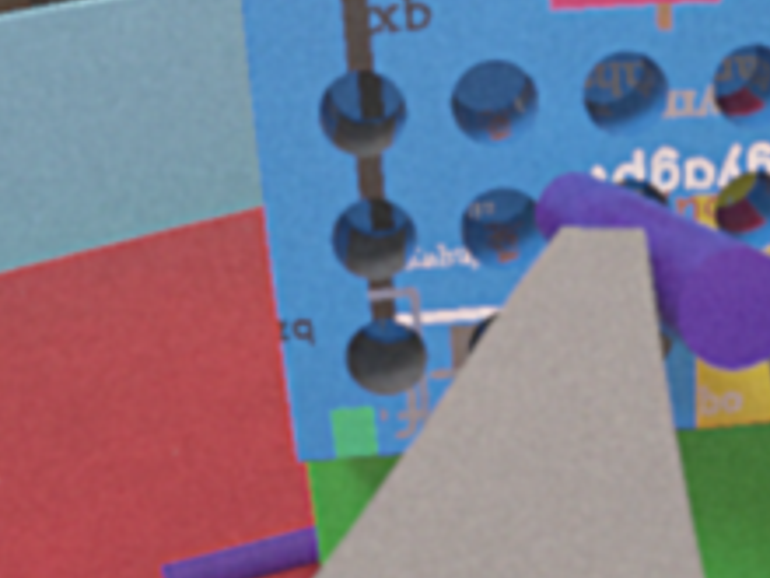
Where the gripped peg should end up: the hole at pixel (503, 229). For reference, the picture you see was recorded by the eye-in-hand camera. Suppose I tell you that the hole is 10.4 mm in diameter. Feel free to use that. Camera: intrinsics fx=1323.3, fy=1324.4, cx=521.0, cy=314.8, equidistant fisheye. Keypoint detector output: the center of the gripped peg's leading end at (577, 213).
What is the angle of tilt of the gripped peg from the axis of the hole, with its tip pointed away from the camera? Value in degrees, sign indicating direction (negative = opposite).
6
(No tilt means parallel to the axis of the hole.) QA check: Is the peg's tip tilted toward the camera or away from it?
The tip is tilted 6° away from the camera.
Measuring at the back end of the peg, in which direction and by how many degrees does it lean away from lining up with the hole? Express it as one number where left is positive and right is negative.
-9°
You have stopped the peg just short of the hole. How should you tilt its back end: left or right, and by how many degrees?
Left, 9°
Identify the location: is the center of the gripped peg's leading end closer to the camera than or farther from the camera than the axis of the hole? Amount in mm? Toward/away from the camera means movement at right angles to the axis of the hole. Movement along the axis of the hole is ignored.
0 mm
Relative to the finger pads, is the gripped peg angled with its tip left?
yes
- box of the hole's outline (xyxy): [459, 187, 546, 269]
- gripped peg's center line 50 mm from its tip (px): (722, 299)
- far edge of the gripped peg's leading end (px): (589, 252)
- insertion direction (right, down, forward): [-0.08, -0.36, 0.93]
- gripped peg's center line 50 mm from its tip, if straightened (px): (649, 391)
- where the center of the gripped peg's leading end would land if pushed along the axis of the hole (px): (574, 206)
